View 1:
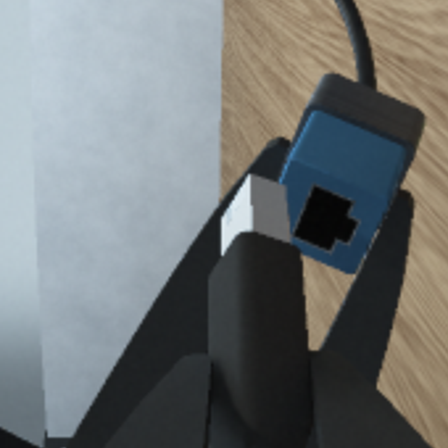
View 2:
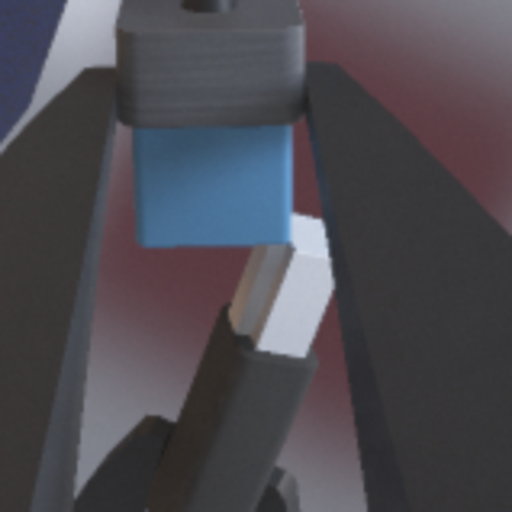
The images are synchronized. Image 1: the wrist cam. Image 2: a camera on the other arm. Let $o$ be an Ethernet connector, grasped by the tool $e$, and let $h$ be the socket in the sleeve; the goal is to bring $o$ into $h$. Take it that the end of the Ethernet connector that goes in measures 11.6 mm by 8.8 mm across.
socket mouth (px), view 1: (322, 219)
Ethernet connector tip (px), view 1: (253, 202)
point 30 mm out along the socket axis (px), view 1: (272, 334)
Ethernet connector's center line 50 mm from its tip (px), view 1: (259, 442)
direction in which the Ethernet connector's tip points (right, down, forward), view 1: [-0.02, -0.58, 0.81]
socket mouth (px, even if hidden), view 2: (213, 215)
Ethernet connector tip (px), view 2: (309, 234)
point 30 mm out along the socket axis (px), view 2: (217, 414)
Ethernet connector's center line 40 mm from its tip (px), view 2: (210, 477)
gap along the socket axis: 3 mm
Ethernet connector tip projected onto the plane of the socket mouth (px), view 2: (309, 214)
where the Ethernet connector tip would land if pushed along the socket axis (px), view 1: (257, 192)
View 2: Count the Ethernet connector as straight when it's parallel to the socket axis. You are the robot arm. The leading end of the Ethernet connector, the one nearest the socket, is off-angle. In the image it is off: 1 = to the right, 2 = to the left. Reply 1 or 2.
1
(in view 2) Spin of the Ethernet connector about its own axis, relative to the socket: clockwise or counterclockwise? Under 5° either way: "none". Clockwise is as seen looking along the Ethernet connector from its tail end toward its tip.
clockwise
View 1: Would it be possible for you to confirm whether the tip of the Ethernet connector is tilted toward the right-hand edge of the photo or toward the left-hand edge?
It is tilted toward the left-hand edge.
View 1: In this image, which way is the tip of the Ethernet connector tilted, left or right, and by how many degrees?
Left, 19 degrees
